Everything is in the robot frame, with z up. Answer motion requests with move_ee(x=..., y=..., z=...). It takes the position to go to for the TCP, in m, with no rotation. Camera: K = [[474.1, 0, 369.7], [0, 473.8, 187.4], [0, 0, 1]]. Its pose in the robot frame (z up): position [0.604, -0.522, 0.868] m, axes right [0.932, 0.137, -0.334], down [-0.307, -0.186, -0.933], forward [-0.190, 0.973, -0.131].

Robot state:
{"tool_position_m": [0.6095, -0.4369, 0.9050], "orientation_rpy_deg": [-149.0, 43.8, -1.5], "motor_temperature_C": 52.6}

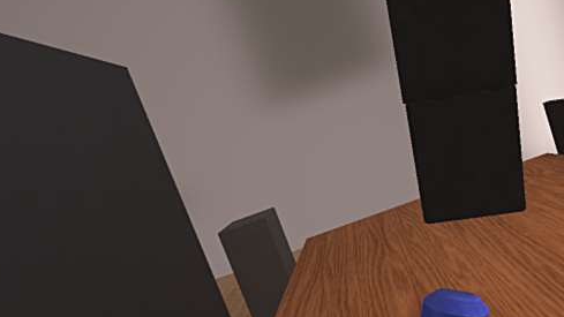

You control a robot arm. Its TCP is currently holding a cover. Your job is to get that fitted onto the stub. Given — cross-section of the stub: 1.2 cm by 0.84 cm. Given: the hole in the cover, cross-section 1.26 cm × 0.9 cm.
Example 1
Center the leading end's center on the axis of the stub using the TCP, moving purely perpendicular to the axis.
move_ee(x=0.6087, y=-0.4491, z=0.9054)
